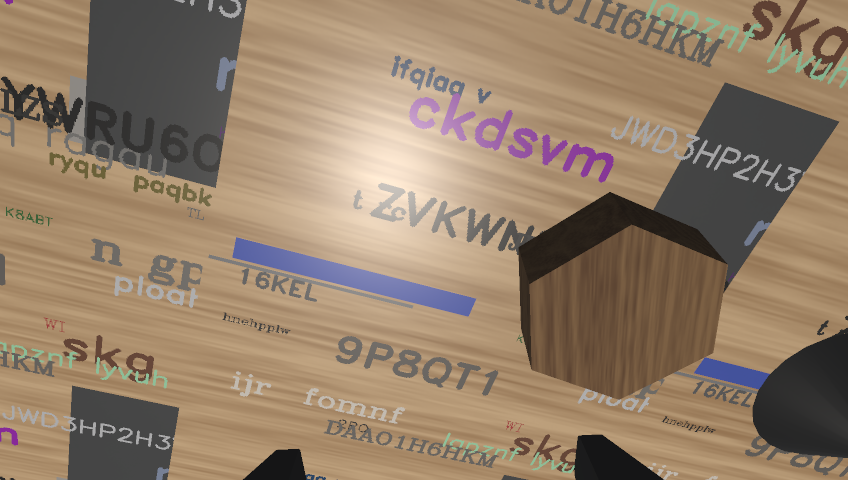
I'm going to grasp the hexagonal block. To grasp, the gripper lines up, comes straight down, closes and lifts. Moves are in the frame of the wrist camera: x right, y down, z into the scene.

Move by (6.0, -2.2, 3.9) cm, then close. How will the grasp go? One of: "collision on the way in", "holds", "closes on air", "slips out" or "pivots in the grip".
holds

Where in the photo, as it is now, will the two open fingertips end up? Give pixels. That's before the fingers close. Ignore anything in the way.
(520, 350) and (737, 339)

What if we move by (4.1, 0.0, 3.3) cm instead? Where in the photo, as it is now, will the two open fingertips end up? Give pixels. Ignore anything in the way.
(460, 425) and (684, 414)
